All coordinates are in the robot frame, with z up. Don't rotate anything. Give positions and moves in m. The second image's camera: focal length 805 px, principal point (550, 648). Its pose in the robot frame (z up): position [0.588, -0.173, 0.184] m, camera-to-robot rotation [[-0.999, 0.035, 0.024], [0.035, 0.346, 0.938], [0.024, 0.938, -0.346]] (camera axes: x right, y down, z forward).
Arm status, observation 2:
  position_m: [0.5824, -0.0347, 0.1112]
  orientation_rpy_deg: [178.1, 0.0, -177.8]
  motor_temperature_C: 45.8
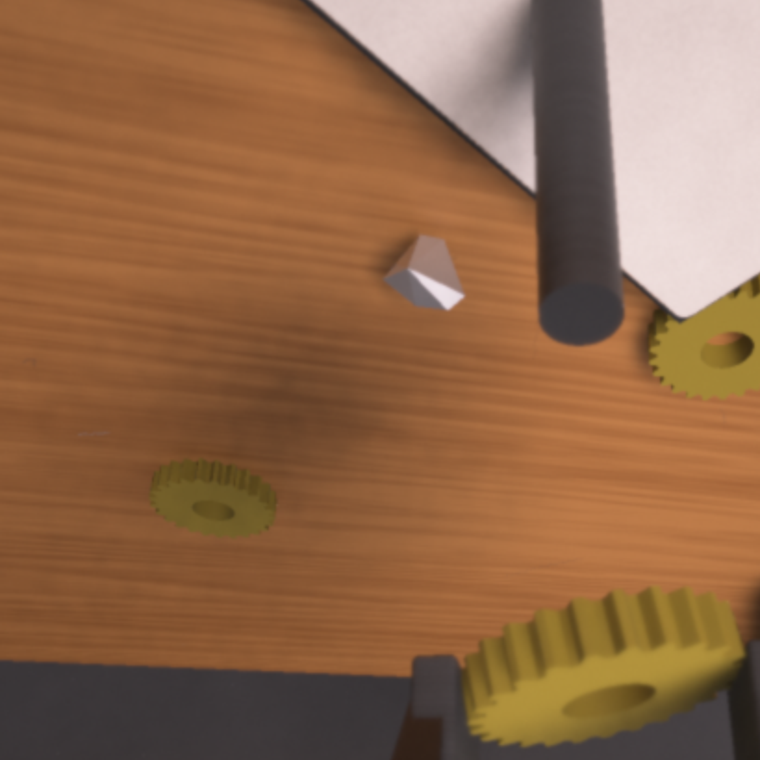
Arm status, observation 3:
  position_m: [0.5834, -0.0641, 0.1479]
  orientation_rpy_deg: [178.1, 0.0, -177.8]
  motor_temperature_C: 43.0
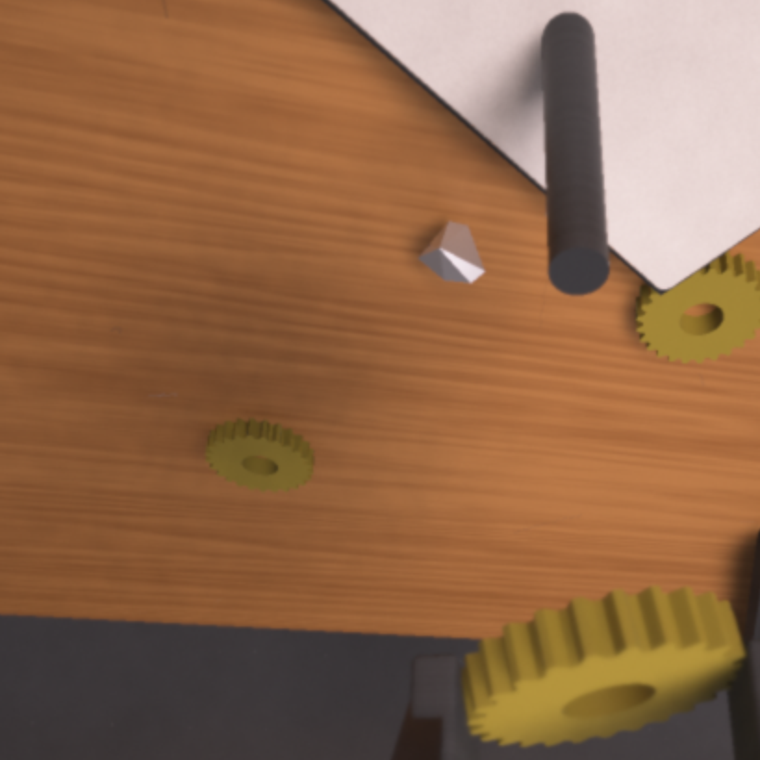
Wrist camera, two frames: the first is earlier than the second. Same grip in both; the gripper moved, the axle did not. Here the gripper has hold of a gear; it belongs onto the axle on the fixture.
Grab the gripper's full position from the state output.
[0.5834, -0.0641, 0.1479]

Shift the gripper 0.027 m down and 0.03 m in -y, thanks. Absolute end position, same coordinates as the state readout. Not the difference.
[0.5834, -0.0941, 0.1209]
